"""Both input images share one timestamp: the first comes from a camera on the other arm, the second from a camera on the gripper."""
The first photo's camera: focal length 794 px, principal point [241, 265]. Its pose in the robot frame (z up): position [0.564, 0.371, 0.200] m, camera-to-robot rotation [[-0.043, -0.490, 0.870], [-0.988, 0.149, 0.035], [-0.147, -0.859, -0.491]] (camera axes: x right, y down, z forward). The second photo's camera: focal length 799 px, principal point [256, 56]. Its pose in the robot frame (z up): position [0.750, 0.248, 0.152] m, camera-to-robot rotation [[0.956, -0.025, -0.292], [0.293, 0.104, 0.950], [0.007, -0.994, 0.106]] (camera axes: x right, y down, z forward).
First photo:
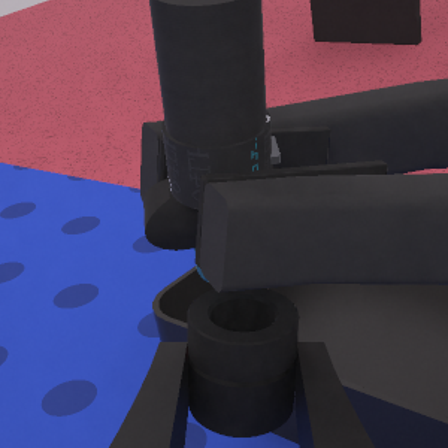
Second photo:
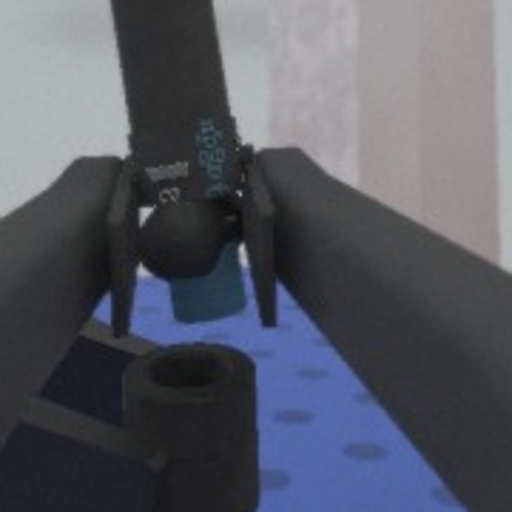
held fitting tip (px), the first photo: [228, 266]
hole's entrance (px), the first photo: [243, 312]
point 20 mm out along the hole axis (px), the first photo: [245, 222]
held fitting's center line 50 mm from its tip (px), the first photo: [207, 22]
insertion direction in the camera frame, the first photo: [-0.02, 0.88, 0.48]
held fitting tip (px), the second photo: [211, 312]
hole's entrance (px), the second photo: [189, 368]
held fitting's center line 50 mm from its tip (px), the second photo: [165, 24]
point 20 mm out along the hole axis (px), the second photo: [184, 251]
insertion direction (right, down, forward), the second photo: [0.03, 1.00, 0.06]
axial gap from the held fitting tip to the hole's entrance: 0.87 cm
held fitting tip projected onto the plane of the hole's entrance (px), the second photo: [213, 362]
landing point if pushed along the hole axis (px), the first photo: [228, 304]

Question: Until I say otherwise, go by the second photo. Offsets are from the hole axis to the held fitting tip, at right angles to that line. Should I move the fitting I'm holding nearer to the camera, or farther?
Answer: I should move it nearer.

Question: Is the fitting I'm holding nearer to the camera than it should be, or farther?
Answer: It's farther than it should be.

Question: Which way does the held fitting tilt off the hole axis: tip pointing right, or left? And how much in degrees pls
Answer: right, 7°

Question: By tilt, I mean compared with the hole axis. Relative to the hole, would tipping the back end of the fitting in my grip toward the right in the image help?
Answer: Yes

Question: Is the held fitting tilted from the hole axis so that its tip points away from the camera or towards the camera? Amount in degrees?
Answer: towards, 8°

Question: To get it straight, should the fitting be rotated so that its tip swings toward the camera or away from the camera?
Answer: Away from the camera

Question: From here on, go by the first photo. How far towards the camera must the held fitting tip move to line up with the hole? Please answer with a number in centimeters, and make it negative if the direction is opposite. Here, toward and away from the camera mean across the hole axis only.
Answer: 0.31

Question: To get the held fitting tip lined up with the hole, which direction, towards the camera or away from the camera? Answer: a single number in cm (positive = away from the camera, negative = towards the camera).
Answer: -0.31

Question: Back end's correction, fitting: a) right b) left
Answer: a

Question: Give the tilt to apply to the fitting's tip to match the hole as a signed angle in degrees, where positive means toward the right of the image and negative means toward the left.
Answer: -4°
